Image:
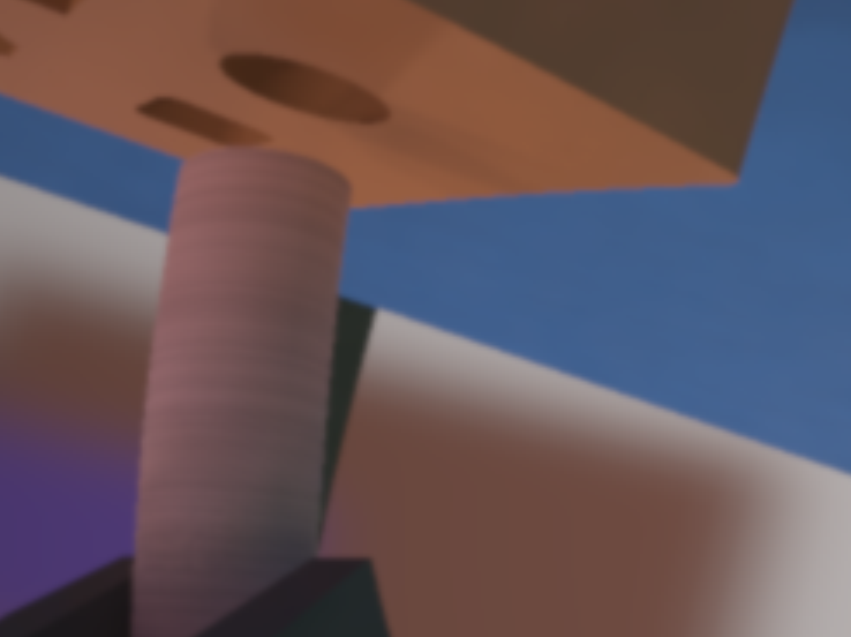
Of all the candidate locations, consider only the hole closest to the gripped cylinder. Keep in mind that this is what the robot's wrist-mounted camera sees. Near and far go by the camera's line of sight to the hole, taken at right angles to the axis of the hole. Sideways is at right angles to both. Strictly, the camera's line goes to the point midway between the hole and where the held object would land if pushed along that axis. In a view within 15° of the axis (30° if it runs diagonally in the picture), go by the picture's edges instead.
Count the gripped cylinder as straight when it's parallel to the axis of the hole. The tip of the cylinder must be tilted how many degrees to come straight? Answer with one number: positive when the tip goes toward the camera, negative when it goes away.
+10.8°
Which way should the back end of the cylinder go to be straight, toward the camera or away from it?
Away from the camera, by 10.8°.
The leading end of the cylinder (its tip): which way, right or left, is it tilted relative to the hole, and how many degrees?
Left, 8.6°
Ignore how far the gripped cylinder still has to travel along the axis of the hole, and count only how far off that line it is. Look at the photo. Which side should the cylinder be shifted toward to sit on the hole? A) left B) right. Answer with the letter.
B
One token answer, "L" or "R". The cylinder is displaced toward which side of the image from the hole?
L
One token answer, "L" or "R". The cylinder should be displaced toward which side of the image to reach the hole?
R
